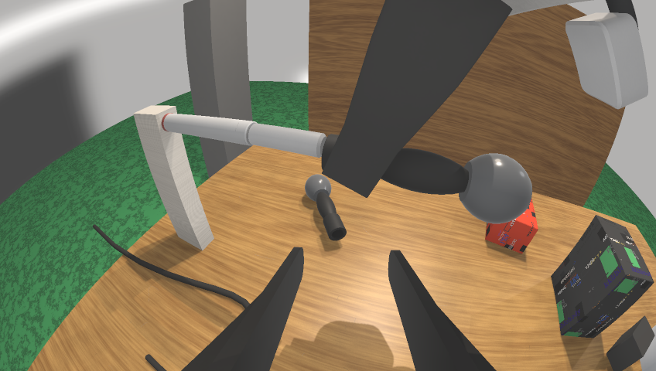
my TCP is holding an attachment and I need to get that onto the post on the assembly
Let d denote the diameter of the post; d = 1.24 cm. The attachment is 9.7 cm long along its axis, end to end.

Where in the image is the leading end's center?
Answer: (327, 153)
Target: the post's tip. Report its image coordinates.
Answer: (323, 146)
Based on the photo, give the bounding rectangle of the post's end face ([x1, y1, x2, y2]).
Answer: [320, 136, 327, 155]
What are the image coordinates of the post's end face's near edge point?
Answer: (320, 145)
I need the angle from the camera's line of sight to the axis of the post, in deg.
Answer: 70
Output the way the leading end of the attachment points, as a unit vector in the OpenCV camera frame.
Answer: [-0.95, -0.21, 0.24]
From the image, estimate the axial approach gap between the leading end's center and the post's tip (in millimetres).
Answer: 4
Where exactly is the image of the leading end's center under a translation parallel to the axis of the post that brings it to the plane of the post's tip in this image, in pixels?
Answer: (319, 151)
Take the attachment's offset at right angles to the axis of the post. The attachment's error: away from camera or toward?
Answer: Toward the camera.
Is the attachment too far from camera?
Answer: No
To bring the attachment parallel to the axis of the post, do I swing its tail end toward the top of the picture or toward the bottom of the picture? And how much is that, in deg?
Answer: 1° down
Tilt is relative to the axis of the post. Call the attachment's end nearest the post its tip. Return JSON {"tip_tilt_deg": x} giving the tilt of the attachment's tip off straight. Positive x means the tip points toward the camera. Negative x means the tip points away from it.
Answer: {"tip_tilt_deg": 3}
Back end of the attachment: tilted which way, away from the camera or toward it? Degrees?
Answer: Away from the camera, 3°
